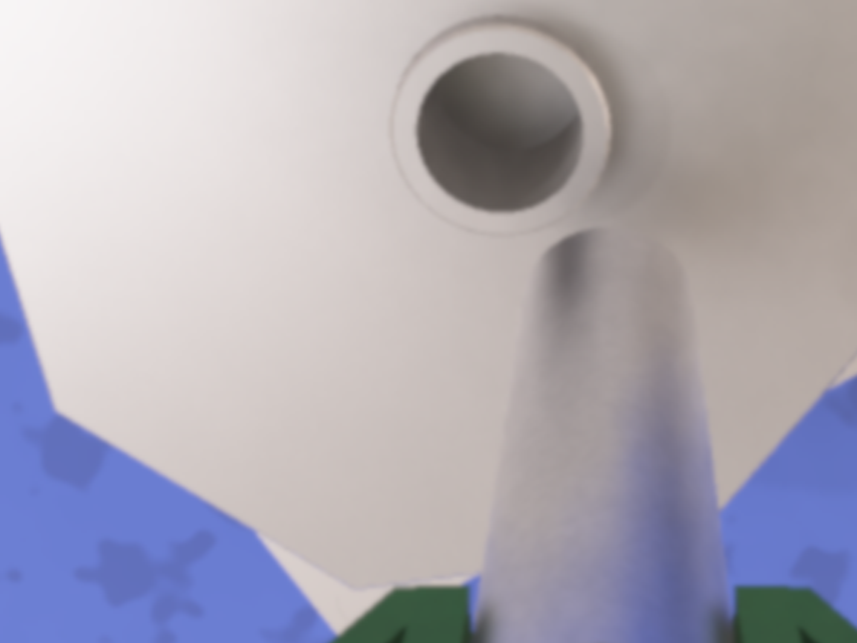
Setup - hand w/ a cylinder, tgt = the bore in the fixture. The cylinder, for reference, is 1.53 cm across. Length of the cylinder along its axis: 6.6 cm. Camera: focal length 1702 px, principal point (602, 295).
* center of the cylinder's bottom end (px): (607, 309)
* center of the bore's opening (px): (499, 134)
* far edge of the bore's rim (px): (494, 212)
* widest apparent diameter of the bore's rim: 168 px
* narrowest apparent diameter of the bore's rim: 159 px
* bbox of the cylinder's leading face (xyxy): [522, 227, 693, 387]
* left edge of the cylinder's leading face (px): (521, 301)
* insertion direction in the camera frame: [0.00, -0.39, 0.92]
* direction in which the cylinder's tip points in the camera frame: [0.01, -0.35, 0.94]
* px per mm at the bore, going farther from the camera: 10.2
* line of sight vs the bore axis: 18°
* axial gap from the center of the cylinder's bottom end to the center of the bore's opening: 14.2 mm
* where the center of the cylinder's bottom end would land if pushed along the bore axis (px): (607, 249)
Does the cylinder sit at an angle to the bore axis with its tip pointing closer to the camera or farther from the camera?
farther
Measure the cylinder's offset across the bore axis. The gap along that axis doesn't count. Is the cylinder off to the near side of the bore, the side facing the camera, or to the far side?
far
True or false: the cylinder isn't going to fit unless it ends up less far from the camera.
True
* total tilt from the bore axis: 2°
